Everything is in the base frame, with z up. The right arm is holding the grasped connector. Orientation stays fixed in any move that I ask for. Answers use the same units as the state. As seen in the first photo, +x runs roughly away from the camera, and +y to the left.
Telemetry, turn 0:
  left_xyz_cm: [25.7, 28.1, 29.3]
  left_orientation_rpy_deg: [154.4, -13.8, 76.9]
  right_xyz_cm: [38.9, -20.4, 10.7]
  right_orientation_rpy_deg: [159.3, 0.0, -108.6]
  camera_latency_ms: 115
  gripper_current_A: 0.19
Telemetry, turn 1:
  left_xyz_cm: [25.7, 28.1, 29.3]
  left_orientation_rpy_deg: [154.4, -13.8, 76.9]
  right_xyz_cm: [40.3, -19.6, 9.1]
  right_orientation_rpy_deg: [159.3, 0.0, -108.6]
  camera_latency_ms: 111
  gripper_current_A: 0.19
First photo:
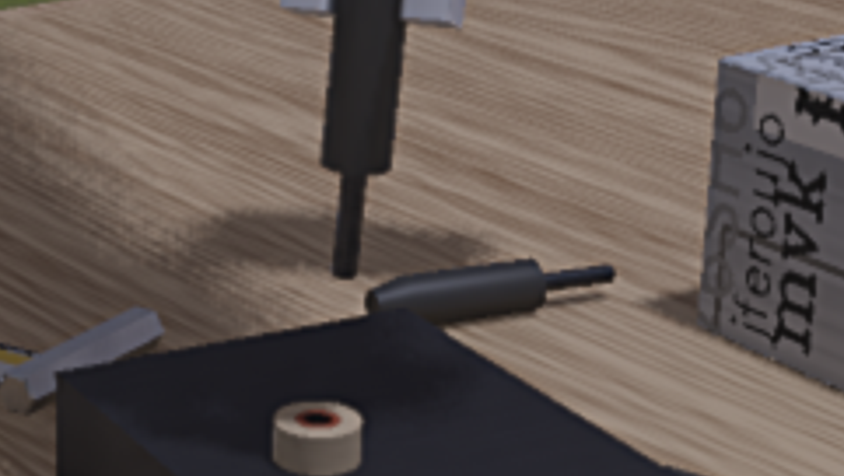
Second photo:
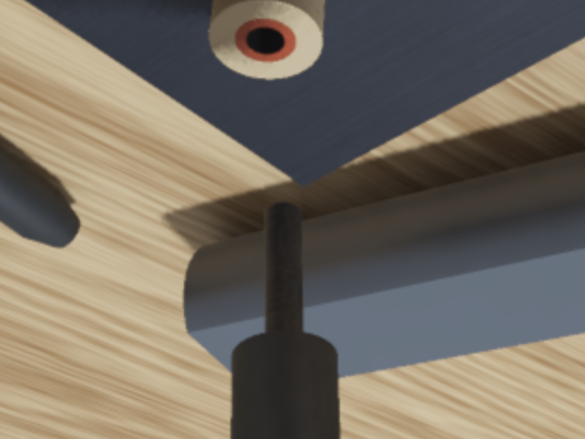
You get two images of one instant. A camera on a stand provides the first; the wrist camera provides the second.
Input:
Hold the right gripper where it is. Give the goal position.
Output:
[40.3, -19.6, 9.1]
